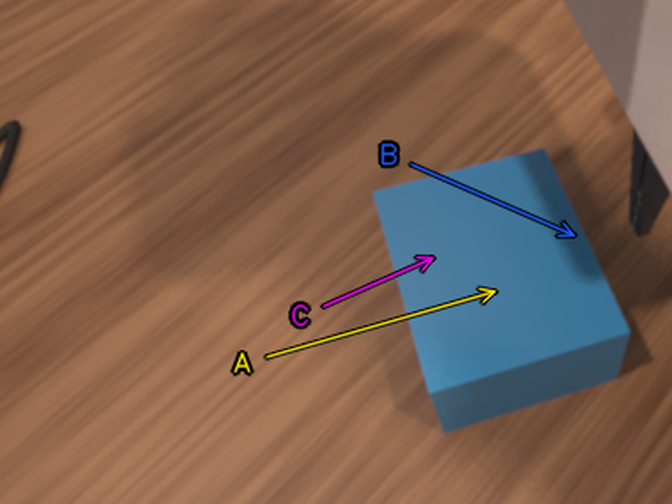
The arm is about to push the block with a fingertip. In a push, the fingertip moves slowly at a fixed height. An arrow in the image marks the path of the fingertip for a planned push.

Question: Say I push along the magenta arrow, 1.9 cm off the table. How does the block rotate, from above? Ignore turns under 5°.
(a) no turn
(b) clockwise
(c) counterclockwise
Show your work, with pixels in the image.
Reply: The push goes from [323, 306] to [432, 258].
In the image, it goes mostly right.
The center of mass is at [495, 286]. Projected to the push's height, it's at [495, 281].
The push's line passes above the center of mass.
Pushing right, above the center of mass, turns it clockwise.
Answer: b
